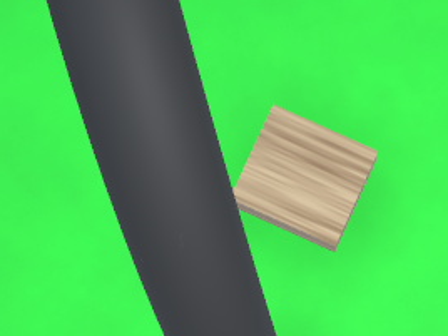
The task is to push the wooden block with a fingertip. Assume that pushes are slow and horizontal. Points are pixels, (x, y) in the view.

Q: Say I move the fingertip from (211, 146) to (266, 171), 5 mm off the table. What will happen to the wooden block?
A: It slides along with almost no turn.
